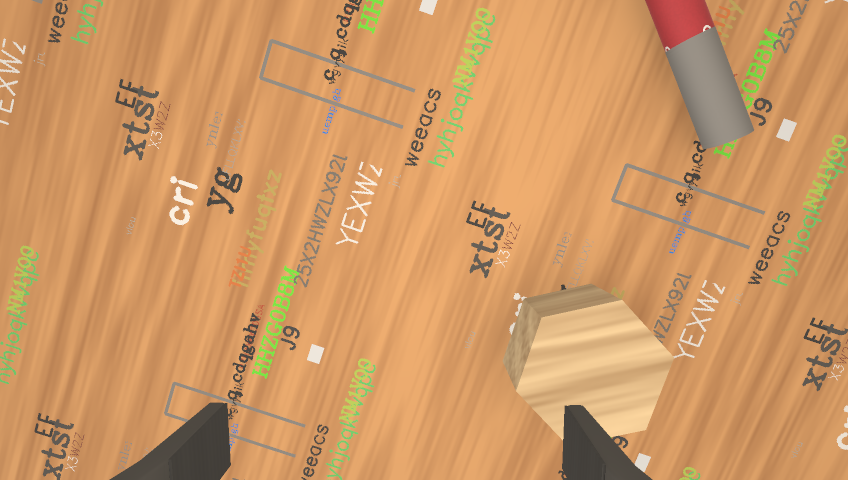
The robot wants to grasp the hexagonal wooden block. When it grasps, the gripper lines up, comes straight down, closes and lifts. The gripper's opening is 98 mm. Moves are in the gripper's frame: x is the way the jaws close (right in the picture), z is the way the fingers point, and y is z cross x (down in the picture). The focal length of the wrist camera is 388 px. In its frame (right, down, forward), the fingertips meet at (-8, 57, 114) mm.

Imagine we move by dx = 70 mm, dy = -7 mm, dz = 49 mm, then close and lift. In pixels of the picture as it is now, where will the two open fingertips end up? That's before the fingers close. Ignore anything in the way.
(455, 348) and (694, 350)

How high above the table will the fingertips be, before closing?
6 mm

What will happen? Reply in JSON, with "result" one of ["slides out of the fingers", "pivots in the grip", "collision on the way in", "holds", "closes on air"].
{"result": "holds"}
